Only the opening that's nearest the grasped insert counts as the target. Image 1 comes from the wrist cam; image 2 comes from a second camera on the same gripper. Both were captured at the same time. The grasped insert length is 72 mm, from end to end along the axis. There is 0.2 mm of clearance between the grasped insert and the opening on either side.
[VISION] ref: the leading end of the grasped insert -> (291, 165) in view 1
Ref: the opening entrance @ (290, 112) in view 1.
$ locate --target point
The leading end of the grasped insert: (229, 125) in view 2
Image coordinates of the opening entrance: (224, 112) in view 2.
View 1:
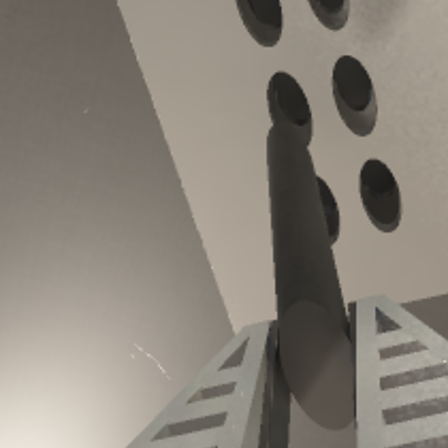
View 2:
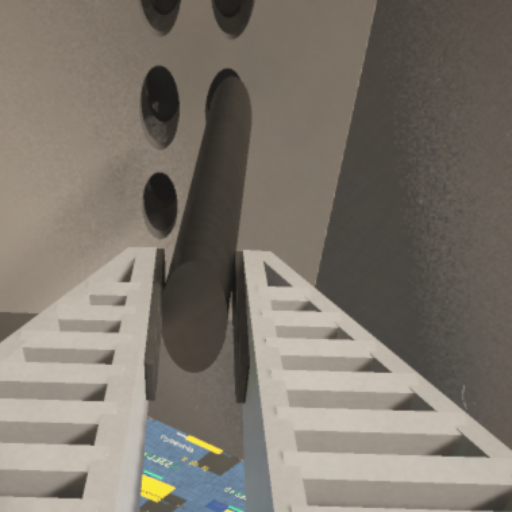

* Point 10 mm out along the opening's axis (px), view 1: (288, 126)
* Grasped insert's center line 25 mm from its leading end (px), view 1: (298, 214)
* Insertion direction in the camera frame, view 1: [0.00, -0.30, 0.95]
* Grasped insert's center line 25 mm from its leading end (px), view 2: (220, 175)
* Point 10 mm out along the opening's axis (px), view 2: (225, 128)
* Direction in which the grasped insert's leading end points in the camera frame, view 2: [0.12, -0.67, 0.73]
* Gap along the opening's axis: 20.9 mm
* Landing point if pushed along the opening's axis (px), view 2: (227, 91)
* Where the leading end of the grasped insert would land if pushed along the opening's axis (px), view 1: (294, 131)
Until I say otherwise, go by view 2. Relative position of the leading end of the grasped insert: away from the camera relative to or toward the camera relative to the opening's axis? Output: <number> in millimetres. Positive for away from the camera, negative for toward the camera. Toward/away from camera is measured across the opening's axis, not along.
-5.7
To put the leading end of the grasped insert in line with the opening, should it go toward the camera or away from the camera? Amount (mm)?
5.7 mm away
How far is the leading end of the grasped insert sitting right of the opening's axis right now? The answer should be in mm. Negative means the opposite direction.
+1.1
